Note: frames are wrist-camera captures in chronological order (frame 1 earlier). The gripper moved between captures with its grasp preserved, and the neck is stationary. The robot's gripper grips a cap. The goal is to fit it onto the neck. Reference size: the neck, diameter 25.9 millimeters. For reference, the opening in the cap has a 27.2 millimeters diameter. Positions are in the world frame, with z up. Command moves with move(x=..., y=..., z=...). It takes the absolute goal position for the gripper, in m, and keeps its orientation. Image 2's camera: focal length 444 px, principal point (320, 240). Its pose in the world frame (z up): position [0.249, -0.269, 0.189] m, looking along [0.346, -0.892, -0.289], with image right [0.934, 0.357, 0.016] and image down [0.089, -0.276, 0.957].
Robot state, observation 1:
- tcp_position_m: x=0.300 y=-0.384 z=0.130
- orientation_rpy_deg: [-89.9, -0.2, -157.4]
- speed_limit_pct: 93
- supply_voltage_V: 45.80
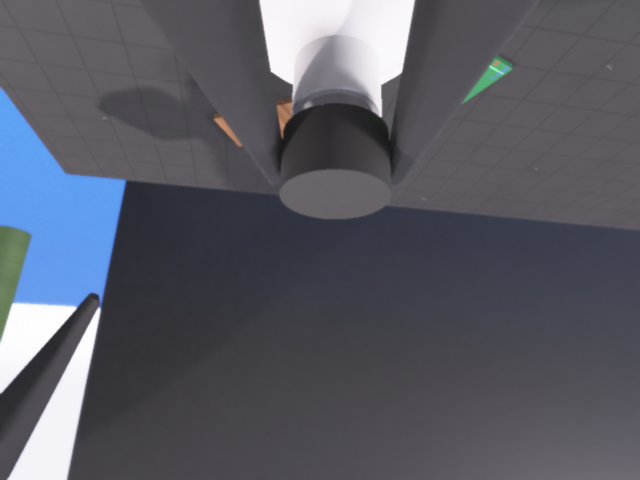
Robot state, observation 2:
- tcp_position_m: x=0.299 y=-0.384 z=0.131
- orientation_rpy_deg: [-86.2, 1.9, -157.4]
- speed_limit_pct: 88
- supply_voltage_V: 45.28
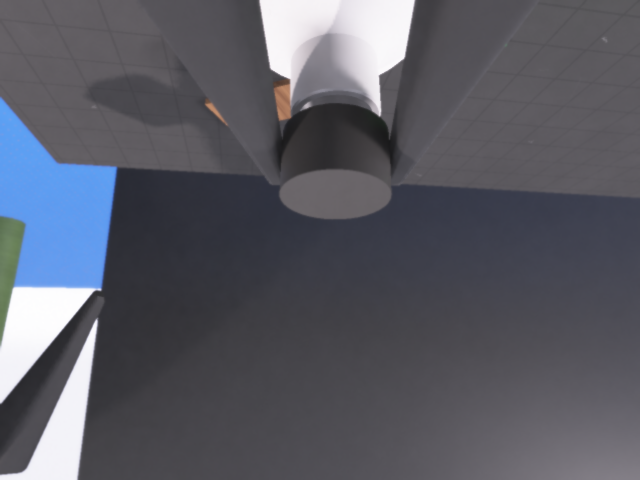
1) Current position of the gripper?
x=0.299 y=-0.384 z=0.131
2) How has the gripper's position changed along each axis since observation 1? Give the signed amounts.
x=-0.001 y=0.000 z=0.001
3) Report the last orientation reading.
[-86.2, 1.9, -157.4]
